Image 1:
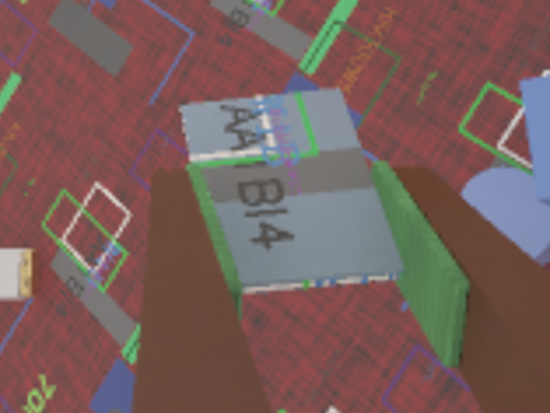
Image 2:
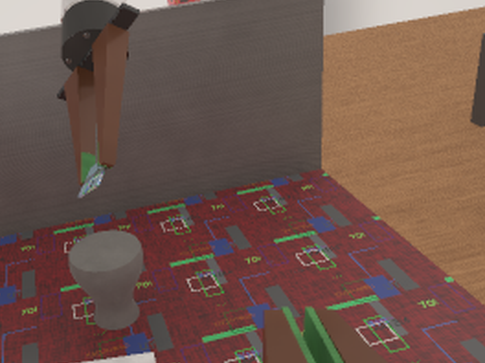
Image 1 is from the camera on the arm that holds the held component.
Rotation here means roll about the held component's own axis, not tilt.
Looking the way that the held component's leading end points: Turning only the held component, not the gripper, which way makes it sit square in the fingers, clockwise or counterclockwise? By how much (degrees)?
8° clockwise
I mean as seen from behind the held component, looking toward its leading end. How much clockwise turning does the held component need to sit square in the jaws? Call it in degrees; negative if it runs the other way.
8
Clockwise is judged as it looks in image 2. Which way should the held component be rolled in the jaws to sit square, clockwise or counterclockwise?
counterclockwise
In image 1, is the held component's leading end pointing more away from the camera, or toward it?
away
